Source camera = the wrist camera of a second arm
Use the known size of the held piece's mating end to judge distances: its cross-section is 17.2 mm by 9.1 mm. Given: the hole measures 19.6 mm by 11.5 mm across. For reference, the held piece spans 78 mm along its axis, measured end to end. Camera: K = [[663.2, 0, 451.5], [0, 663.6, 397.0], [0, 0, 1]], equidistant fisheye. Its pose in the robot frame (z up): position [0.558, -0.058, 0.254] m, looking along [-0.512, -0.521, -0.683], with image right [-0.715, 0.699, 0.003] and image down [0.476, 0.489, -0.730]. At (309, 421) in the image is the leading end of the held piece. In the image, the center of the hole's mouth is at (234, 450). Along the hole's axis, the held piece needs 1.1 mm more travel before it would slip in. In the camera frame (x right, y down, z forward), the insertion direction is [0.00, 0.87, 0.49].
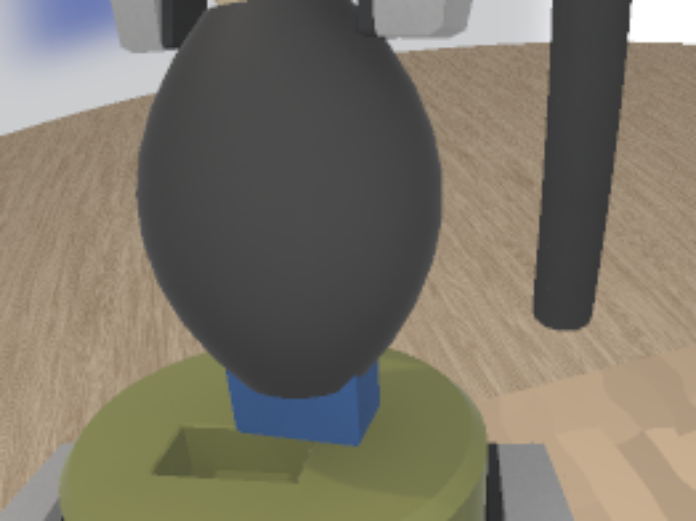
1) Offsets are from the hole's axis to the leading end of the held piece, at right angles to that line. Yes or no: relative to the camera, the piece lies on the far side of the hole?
Yes
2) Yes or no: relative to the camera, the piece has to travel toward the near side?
Yes
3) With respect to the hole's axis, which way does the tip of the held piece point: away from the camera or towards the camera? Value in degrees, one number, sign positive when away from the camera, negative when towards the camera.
0
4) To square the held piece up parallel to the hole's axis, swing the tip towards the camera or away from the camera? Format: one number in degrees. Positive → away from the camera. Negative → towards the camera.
0
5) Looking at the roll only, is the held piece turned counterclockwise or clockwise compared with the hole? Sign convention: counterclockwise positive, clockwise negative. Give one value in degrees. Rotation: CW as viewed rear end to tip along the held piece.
-8
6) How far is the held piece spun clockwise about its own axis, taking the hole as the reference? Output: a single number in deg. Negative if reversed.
8
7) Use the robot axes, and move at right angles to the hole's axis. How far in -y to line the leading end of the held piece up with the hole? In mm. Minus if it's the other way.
2.6
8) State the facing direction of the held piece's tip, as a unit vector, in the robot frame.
[0.16, 0.17, -0.97]
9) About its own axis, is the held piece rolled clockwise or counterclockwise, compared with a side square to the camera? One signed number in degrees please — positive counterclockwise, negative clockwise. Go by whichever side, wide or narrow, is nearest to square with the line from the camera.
-24
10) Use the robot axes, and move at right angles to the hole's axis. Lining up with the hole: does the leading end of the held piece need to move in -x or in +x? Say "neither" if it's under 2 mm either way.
+x
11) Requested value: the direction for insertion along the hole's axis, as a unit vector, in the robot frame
[0.16, 0.17, -0.97]
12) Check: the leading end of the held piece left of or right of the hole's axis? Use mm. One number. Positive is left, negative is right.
-10.4
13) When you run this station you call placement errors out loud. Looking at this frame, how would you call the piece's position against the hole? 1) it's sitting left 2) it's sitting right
2
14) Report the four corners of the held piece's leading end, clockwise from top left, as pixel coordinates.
(266, 400), (377, 411), (358, 446), (240, 432)
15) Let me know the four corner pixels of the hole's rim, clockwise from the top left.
(182, 424), (316, 429), (296, 481), (149, 472)
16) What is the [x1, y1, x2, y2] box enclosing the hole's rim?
[149, 424, 316, 481]
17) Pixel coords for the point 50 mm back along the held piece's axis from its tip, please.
(277, 20)
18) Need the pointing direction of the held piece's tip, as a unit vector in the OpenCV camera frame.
[0.00, 0.87, 0.49]
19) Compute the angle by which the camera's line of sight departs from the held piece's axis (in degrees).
59°
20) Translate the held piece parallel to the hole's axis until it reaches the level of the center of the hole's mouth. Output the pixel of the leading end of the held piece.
(310, 428)
